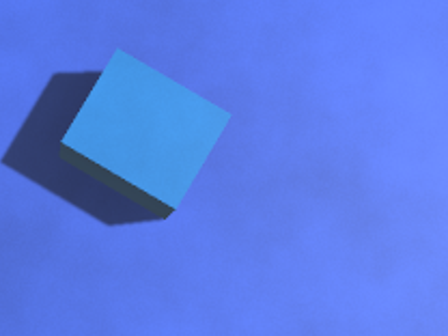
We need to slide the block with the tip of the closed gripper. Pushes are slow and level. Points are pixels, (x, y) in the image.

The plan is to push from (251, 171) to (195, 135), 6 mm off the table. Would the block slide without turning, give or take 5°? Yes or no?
No
